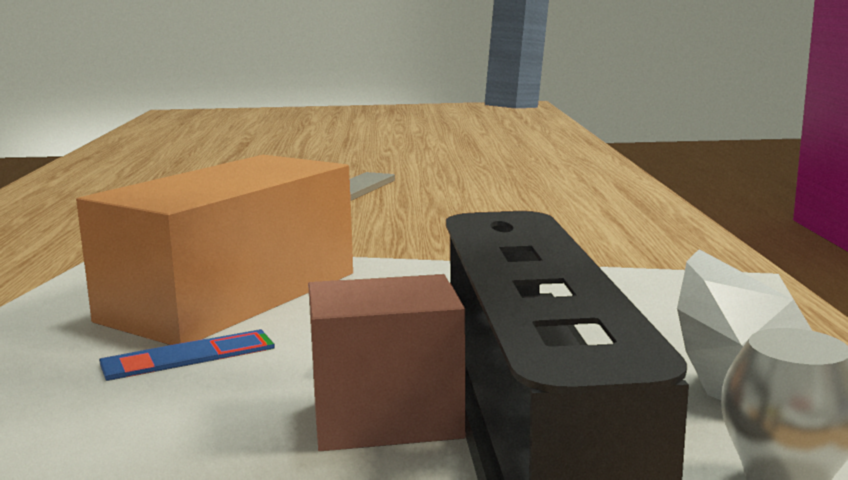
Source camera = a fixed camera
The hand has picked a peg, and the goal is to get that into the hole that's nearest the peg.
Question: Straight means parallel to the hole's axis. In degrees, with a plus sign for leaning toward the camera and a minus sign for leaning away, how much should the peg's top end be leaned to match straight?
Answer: +4°

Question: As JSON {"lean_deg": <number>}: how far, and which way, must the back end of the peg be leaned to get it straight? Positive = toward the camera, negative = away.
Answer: {"lean_deg": 4}

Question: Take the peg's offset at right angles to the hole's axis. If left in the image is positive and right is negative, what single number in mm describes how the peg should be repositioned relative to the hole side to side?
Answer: -4 mm

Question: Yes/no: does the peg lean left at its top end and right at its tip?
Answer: no

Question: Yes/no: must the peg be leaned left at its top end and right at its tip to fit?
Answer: yes
